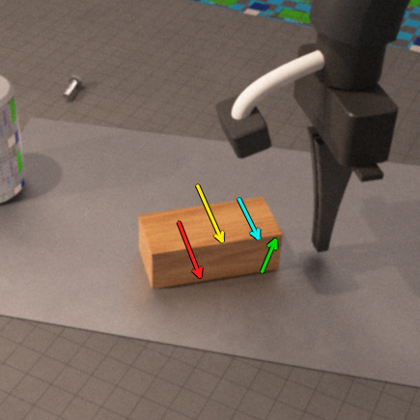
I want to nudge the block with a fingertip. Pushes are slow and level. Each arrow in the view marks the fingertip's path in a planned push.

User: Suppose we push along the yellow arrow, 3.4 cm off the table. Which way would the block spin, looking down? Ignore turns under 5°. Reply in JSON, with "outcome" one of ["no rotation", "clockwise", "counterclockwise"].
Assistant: {"outcome": "clockwise"}
